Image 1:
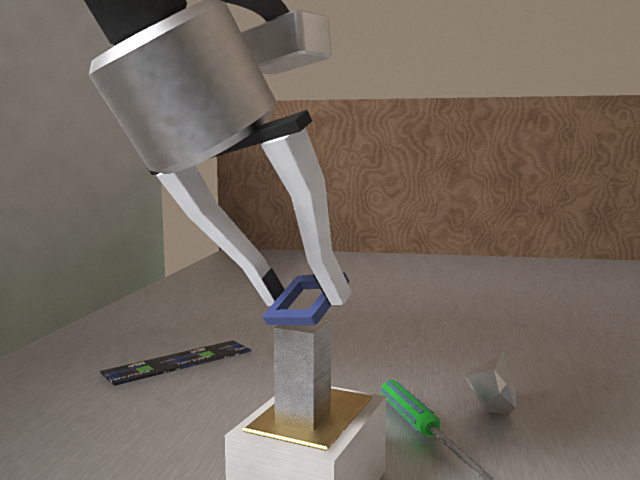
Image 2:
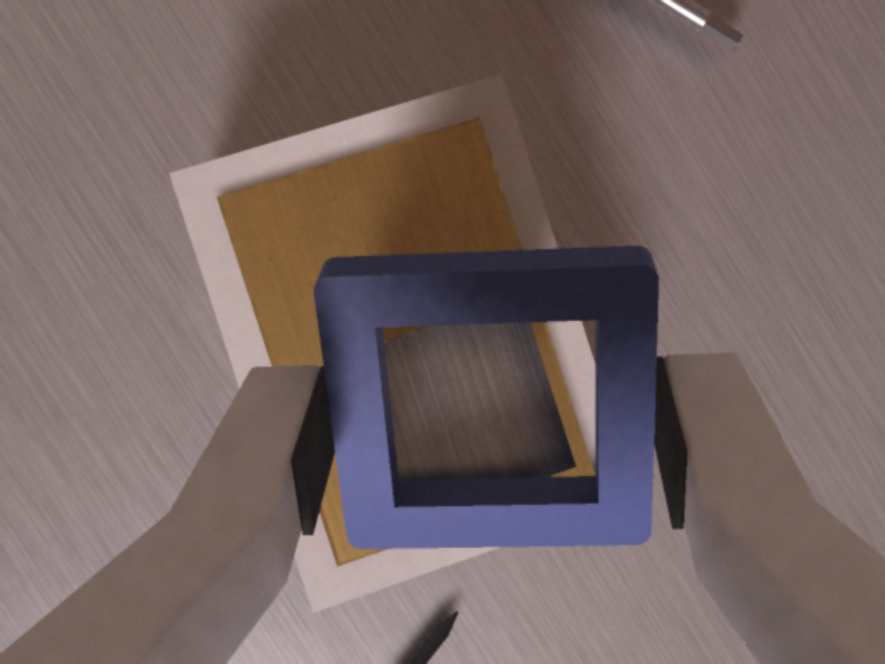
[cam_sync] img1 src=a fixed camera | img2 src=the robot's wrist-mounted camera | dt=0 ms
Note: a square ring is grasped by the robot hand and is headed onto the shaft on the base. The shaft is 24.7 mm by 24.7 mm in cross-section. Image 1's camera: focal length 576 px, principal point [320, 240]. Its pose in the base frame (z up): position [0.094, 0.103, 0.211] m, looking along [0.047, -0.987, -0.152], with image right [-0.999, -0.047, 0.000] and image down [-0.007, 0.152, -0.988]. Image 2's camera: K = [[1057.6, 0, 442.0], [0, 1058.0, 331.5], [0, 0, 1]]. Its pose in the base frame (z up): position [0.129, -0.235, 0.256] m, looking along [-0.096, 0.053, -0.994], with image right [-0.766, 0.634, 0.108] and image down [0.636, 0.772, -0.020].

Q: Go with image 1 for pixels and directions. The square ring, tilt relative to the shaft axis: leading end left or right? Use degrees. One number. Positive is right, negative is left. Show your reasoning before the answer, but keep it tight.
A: Leading end at [308, 302]
10 mm back along its center line: [300, 289]
If it were straight, that would be at [308, 285]
The difference has a component of 7.8 px left
At about 1.76 px/mm, that's 7.8 / 1.76 = 4.4 mm
Its back end leans asin(4.4 / 10) = 26° that way, so its leading end points right
Final answer: 26
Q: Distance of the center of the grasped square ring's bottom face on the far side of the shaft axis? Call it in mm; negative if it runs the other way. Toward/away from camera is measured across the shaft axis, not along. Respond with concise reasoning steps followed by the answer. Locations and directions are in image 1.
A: Leading end at [308, 302], shaft at [302, 324]
Gap along the axis ≈ 12.5 mm
Pushed straight on, it lands at [308, 324]
Its miss has a component of 0.4 px away from the camera
Scale that way ≈ 0.51 px/mm
Offset = 0.4 / 0.51 = 0.8 mm
Final answer: 0.8
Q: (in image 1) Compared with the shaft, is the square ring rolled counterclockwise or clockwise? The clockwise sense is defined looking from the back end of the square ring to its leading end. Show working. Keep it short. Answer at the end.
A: Across its leading end, its midline runs from [290, 325] to [325, 281]
Matched to the shaft, that would run from [296, 325] to [319, 282]
So it's rolled about 14° clockwise
Final answer: Clockwise
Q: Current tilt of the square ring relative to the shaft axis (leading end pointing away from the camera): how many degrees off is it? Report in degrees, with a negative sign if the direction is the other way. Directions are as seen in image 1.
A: 16
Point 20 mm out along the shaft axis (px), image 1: [302, 290]
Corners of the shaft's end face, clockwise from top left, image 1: [273, 327], [293, 316], [331, 321], [313, 333]
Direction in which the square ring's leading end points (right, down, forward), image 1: [0.44, 0.81, 0.38]
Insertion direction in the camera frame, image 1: [0.00, 0.99, 0.15]
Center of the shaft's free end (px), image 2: [465, 410]
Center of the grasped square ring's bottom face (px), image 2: [491, 393]
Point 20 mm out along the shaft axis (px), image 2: [487, 419]
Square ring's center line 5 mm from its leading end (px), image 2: [491, 414]
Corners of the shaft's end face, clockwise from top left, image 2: [351, 352], [521, 297], [576, 467], [407, 525]
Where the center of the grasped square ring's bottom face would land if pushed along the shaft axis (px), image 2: [477, 390]
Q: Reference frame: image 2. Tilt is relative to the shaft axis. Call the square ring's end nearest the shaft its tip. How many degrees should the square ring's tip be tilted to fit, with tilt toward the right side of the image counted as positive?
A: -9°
